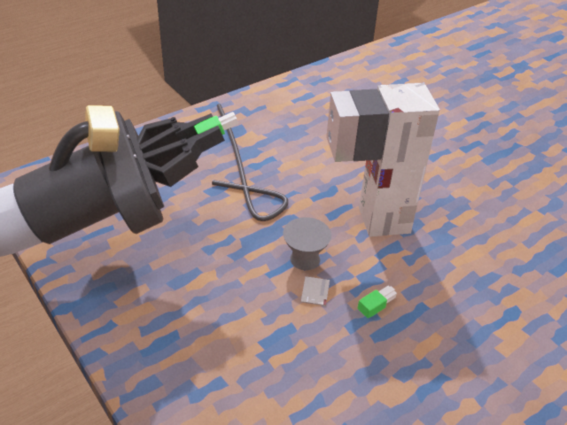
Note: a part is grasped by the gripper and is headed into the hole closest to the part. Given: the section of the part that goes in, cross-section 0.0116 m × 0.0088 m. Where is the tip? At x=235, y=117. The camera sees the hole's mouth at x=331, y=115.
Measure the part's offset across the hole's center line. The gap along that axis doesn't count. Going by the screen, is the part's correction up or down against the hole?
The correction is down on the screen.

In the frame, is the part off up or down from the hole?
up

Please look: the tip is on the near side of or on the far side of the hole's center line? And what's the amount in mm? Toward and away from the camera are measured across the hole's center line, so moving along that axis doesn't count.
Can't tell exactly from this view: somewhere between 9.0 mm to the near side and 9.0 mm to the far side. I'd look again from closer, or from another side.

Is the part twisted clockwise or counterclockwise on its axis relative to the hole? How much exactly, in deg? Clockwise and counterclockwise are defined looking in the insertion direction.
Unclear from this view: probably between 17° clockwise and 20° counterclockwise. I'd look again from closer, or from another side.
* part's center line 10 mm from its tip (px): x=225, y=122
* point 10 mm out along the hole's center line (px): x=321, y=115
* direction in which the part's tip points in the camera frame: [0.90, -0.43, 0.08]
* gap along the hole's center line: 91.1 mm
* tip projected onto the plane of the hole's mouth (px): x=332, y=112
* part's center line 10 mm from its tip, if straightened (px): x=224, y=118
